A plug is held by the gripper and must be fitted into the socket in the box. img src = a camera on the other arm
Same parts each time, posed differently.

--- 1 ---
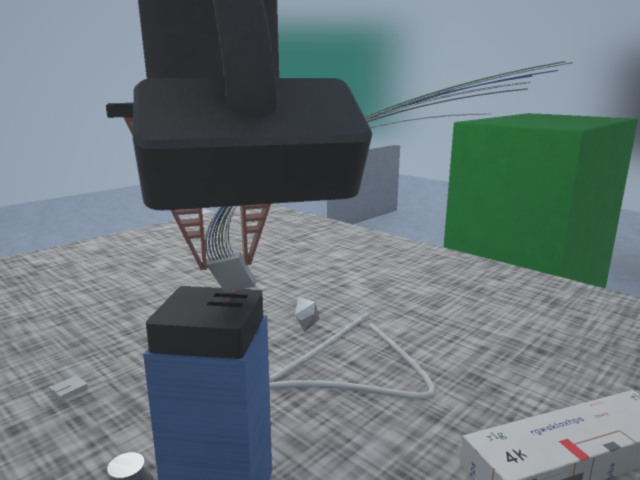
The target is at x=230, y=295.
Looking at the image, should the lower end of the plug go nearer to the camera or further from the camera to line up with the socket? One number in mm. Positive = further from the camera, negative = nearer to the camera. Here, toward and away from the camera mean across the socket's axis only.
2.9
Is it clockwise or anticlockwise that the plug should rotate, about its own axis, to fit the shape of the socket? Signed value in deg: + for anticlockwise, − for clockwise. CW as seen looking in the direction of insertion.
0.9
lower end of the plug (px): x=241, y=287
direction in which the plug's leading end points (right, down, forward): [0.34, 0.72, 0.60]

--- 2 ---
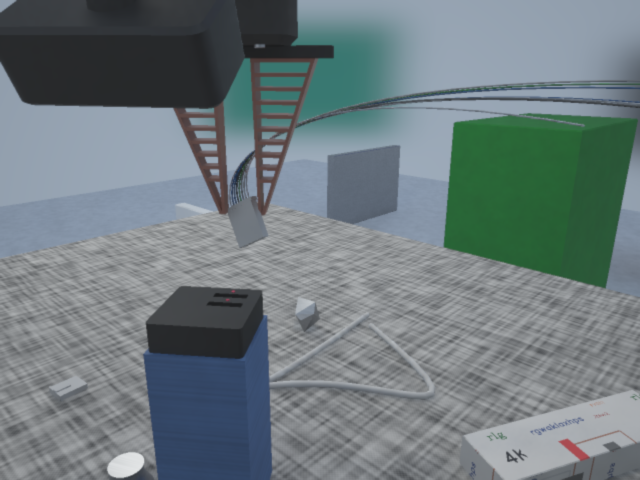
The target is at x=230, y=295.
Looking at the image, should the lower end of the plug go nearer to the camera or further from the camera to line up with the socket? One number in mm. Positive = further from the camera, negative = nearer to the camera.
4.3
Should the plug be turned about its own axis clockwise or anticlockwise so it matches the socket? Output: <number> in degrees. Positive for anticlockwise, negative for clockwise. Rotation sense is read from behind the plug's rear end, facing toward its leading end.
25.0
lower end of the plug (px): x=254, y=242
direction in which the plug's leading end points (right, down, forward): [0.34, 0.94, -0.08]

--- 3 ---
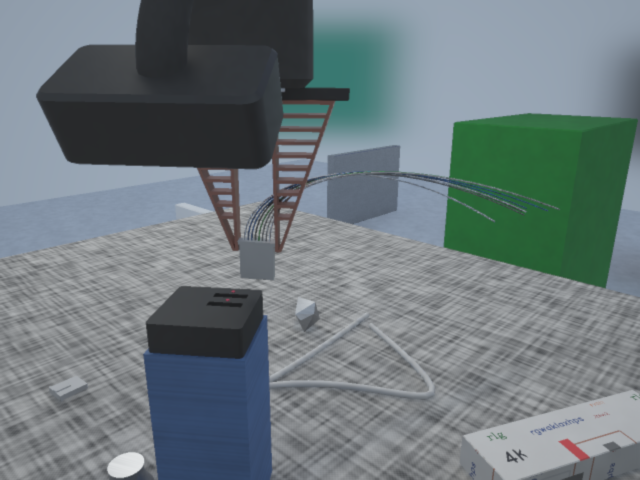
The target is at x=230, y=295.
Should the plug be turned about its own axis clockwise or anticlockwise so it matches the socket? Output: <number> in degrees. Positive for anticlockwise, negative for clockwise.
-2.1
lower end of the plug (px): x=257, y=277
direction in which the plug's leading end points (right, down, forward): [-0.03, 0.91, 0.40]
